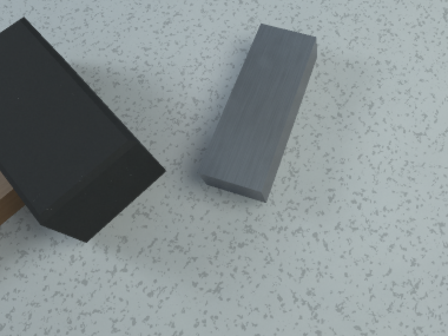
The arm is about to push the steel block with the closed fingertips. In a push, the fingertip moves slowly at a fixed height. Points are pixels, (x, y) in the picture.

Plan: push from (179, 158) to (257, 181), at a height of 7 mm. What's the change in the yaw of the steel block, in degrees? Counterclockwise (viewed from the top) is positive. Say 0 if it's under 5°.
39
